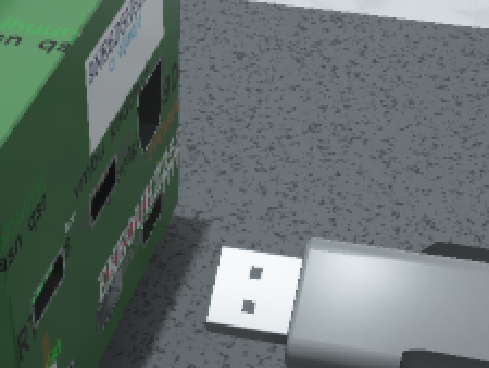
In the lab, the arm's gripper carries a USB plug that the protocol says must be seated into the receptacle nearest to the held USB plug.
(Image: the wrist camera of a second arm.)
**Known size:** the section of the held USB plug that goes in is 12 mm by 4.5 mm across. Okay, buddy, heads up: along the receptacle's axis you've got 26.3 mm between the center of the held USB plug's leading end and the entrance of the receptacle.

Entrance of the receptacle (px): [48, 287]
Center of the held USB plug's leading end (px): [213, 289]
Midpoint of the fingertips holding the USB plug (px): [408, 317]
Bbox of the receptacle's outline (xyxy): [32, 249, 63, 325]
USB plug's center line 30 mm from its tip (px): [424, 322]
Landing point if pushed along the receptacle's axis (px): [47, 258]

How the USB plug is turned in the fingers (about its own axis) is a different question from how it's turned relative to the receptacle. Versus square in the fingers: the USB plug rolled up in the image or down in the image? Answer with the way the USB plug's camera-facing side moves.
Down

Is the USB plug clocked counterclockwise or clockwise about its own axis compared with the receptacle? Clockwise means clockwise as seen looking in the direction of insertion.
Counterclockwise

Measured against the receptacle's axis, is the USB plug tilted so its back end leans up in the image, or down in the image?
Up

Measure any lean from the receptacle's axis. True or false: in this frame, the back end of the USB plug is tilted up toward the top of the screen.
True

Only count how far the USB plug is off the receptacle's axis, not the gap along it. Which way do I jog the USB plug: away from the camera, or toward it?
away

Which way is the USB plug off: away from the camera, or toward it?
toward

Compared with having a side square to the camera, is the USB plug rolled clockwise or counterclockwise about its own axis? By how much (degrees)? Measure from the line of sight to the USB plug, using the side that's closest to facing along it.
Clockwise, 20°

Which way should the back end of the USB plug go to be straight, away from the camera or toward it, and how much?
Toward the camera, 5 degrees.

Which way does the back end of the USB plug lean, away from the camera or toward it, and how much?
Away from the camera, 5 degrees.
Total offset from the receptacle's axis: 5.1 mm
